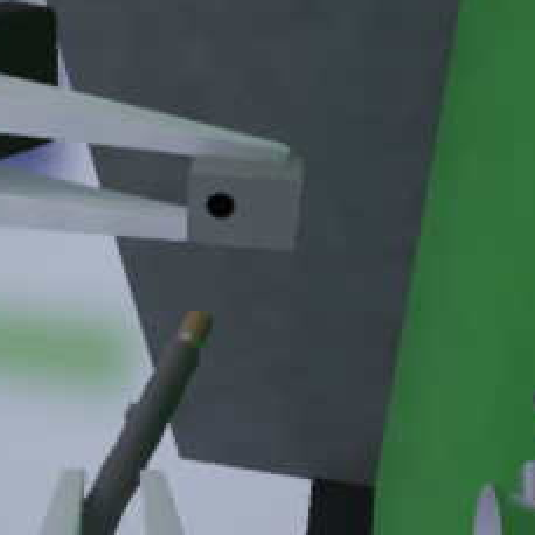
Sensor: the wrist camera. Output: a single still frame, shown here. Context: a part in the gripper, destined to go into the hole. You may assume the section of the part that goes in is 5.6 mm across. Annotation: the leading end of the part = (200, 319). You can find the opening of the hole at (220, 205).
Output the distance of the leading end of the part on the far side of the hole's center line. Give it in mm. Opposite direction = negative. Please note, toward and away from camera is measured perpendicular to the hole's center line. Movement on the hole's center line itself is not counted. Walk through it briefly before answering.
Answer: Tip at (200, 319), hole at (220, 205)
Gap along the axis ≈ 30.4 mm
Pushed straight in, it lands at (214, 254)
Its miss has a component of 48.8 px away from the camera
Scale that way ≈ 3.79 px/mm
Offset = 48.8 / 3.79 = 12.9 mm
So: 12.9
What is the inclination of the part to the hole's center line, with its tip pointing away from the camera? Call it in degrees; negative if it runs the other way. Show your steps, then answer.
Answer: If it were straight, the part would be seen about 32° from end-on
It's seen about 51° from end-on
Its rear end leans 51 - 32 = 19° away from the camera, so its tip points towards the camera
So: -19
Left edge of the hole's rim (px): (207, 203)
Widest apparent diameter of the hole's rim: 27 px
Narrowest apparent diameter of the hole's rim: 25 px
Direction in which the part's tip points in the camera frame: [0.43, -0.64, 0.64]
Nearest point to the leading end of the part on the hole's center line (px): (207, 264)
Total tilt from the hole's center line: 22°
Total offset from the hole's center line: 12.9 mm
